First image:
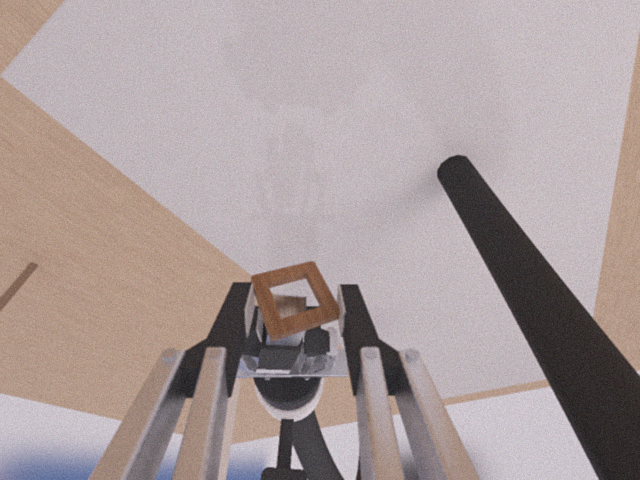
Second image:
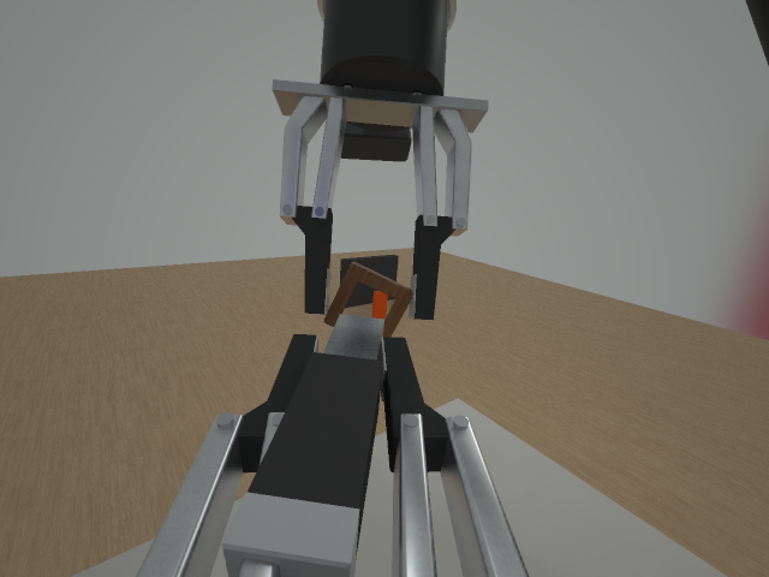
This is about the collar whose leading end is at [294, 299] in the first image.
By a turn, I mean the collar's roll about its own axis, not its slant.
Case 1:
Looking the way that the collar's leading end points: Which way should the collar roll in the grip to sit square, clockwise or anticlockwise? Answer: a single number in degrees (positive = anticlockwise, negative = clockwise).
-22
